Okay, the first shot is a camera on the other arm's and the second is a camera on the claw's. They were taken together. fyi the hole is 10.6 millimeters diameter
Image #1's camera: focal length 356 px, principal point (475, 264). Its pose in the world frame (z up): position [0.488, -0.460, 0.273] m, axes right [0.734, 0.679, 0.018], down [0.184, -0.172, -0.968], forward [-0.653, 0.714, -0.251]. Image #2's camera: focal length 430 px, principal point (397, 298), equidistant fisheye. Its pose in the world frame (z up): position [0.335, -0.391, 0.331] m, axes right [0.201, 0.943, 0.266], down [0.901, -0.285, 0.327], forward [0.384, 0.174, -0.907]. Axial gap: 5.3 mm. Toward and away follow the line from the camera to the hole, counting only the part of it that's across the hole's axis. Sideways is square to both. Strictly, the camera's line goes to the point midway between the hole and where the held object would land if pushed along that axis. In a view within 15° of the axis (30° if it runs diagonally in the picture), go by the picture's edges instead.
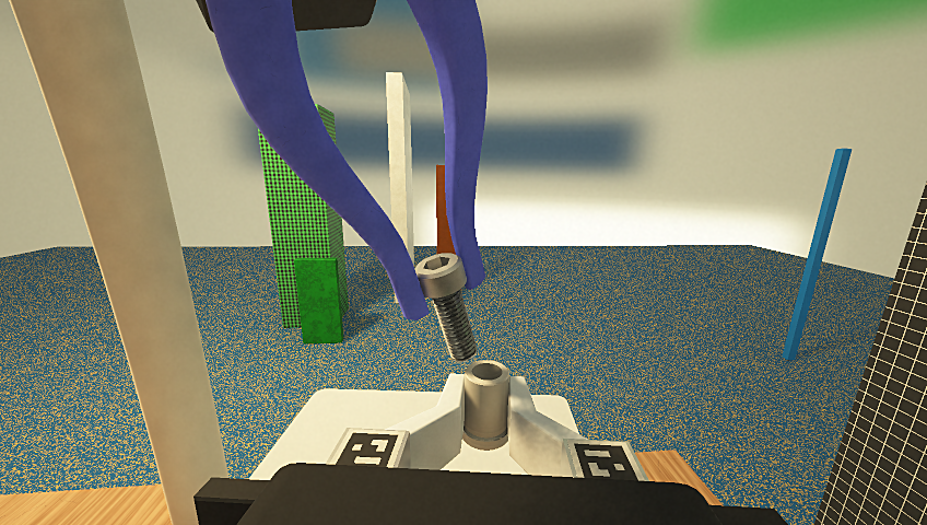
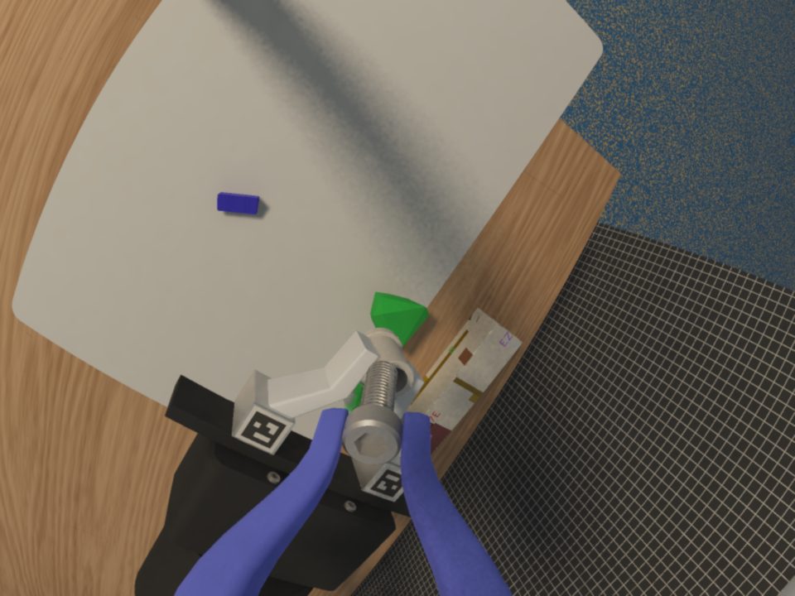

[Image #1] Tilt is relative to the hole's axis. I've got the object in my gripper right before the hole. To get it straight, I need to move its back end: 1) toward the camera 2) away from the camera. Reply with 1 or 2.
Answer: 2
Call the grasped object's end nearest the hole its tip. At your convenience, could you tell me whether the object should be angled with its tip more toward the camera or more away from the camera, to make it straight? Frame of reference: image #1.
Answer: Toward
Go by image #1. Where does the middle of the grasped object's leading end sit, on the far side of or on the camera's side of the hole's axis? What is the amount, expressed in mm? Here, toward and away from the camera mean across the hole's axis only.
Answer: far side, 2.9 mm
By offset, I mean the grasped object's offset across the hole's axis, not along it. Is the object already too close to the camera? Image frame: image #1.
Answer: No
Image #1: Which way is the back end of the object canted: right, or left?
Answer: It's canted left.
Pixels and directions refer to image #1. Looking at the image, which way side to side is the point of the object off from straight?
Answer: Right
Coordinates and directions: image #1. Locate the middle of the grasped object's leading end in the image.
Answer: (464, 352)
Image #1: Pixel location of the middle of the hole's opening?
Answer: (487, 371)
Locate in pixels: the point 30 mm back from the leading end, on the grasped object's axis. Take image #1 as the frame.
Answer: (442, 280)
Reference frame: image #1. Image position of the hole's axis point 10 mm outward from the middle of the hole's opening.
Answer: (487, 345)
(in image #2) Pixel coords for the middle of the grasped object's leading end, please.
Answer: (382, 372)
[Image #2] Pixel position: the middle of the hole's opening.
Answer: (392, 380)
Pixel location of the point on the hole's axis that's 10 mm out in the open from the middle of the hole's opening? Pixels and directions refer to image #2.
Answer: (400, 396)
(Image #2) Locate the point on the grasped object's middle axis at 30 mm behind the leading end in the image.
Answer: (373, 430)
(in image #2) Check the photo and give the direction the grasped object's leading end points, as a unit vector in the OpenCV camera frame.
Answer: [0.05, -0.37, 0.93]
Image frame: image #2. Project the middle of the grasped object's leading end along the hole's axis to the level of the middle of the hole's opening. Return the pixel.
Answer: (378, 364)
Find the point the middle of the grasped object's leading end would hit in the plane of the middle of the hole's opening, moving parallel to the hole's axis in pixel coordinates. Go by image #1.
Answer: (464, 366)
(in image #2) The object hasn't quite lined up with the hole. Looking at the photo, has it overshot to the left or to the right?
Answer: It has overshot to the left.
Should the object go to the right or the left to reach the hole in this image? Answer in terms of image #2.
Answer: The right
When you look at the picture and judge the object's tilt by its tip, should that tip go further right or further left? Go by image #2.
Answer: The tip should go further left.
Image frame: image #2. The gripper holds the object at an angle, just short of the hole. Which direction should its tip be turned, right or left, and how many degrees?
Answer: Left, 16.7 degrees
